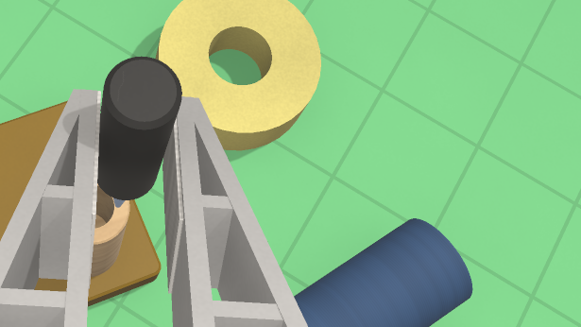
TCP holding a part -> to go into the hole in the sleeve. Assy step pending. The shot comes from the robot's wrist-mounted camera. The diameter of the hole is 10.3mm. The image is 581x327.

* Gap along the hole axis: 3.6 mm
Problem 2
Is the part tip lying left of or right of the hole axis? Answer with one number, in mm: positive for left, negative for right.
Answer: -5.8
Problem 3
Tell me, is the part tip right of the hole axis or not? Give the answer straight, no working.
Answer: Yes
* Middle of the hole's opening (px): [91, 206]
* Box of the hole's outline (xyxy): [69, 184, 114, 228]
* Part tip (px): [118, 204]
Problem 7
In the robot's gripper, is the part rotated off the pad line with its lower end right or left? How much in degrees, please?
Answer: 0 degrees
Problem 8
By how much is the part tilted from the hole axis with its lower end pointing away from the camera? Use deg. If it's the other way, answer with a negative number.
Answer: 0
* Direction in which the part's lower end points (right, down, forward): [-0.08, 0.34, 0.94]
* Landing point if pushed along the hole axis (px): [117, 208]
